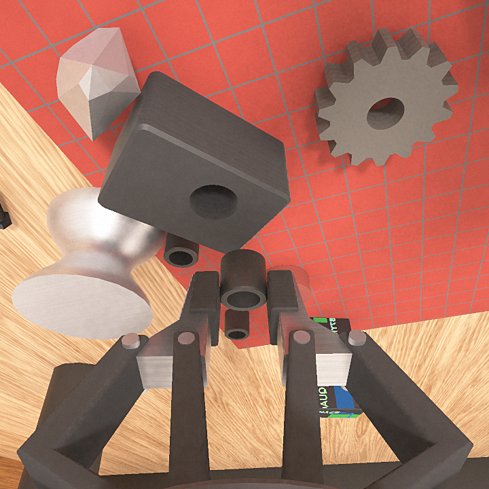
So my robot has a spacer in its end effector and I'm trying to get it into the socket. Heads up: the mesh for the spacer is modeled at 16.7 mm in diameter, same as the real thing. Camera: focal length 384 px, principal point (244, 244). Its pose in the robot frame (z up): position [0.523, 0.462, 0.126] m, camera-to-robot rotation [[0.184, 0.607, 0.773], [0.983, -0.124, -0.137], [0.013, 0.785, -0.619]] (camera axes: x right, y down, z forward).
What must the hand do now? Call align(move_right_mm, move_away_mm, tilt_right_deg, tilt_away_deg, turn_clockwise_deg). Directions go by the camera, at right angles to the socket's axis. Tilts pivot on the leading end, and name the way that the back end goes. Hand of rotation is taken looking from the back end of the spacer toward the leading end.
align(-10.9, -19.7, 0, 0, 0)
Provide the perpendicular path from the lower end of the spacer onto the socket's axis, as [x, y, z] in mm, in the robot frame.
[-21.6, -6.2, 0.0]
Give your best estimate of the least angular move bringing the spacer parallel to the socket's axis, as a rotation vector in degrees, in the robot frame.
[0, 0, 0]
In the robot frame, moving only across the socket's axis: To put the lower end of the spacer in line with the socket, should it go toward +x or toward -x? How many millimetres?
21.6 mm -x
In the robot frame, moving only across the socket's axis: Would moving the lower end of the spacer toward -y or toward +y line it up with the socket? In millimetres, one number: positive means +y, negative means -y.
-6.2
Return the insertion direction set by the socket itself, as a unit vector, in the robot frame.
[0.00, 0.00, -1.00]
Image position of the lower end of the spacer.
(243, 262)
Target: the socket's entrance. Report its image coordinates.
(213, 203)
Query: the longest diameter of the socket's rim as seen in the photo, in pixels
50
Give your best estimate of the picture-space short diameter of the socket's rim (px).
35
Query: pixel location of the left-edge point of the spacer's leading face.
(220, 262)
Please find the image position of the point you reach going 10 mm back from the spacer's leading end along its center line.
(243, 285)
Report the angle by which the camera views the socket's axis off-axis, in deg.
46
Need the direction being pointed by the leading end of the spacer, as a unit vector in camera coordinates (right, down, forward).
[-0.01, -0.79, 0.62]
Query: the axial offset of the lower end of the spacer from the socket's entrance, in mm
11.3
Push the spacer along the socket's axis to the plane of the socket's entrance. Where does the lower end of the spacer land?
(242, 239)
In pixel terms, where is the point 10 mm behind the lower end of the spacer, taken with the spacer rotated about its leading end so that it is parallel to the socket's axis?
(243, 285)
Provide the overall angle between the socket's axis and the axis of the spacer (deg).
0
